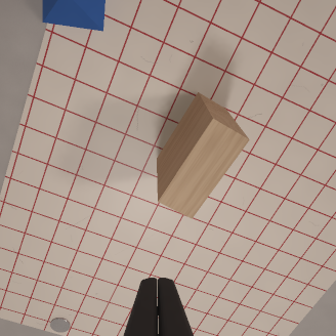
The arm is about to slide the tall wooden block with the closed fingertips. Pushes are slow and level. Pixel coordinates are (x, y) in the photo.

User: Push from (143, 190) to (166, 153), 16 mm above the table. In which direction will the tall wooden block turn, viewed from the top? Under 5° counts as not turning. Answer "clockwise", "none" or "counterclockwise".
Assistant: clockwise
